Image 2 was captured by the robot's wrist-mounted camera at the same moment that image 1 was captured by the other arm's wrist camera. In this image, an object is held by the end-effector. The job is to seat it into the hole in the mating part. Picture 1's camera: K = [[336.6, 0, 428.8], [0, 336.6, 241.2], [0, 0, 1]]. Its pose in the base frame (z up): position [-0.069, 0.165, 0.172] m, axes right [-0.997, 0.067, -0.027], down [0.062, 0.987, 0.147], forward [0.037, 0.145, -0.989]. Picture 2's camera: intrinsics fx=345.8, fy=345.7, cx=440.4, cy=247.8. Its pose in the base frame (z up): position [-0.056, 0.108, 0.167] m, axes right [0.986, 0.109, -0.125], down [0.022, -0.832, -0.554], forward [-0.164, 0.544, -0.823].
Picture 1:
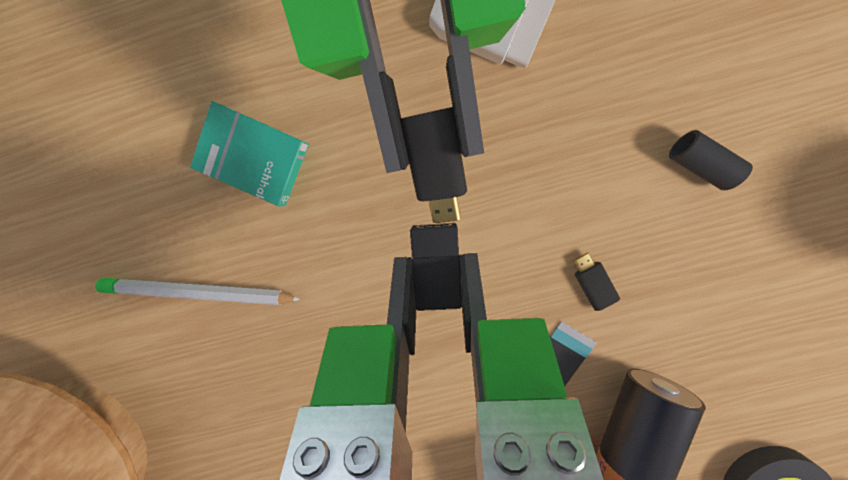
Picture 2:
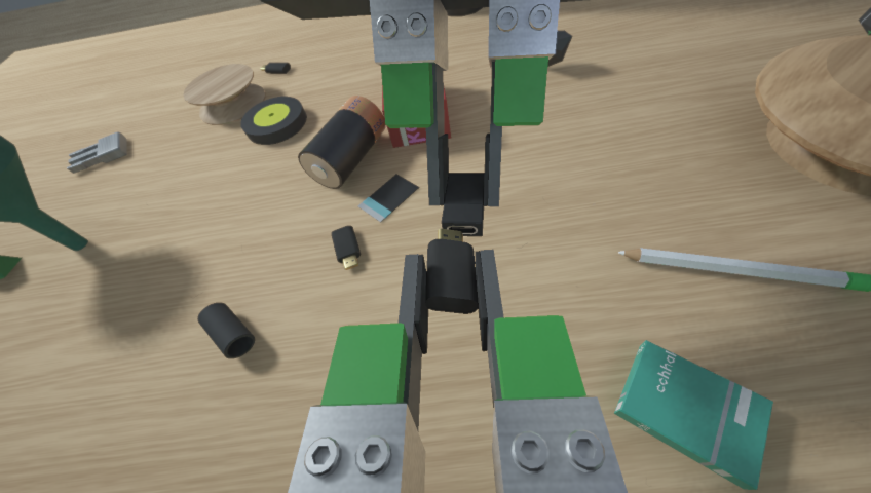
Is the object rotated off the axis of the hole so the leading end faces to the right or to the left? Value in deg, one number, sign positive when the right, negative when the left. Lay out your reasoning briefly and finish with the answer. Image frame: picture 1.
Leading end at [446, 220]
20 mm back along its center line: [432, 148]
If it were straight, that would be at [442, 146]
The difference has a component of 9.9 px to the left
At about 3.8 px/mm, that's 9.9 / 3.8 = 2.6 mm
Its tail end leans asin(2.6 / 20) = 7° that way, so its leading end points to the right
So: 7
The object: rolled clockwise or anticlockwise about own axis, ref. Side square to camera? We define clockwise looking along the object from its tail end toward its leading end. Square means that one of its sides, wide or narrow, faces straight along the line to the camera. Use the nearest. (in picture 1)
Clockwise
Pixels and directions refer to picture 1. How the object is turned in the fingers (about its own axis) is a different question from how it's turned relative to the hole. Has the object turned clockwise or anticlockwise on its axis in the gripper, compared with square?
Clockwise
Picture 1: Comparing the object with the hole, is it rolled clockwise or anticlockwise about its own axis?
Clockwise
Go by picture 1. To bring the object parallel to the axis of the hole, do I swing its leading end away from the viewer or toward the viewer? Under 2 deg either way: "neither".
Toward
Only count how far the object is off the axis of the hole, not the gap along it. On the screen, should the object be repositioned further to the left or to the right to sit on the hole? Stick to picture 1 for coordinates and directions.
It should be repositioned further to the left.
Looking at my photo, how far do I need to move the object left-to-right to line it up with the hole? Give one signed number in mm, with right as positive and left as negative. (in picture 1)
-3.7 mm
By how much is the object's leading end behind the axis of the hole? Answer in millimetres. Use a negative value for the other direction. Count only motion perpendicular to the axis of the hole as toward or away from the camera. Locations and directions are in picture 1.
-0.1
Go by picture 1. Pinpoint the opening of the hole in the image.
[433, 225]
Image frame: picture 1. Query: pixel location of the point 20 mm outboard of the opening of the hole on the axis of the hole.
[429, 152]
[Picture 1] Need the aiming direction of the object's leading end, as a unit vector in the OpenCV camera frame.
[0.20, 0.92, 0.34]
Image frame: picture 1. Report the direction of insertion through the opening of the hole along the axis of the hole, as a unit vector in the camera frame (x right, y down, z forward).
[0.07, 0.98, 0.20]
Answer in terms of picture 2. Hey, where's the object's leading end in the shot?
[450, 232]
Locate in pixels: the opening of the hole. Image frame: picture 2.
[462, 229]
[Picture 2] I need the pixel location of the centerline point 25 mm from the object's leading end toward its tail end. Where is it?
[451, 293]
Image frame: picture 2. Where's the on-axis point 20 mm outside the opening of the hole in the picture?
[456, 283]
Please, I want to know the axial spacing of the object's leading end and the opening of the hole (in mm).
1.1 mm
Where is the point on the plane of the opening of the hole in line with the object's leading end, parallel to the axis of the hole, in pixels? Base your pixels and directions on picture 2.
[450, 229]
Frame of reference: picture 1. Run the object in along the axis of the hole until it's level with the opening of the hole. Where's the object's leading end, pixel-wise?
[447, 224]
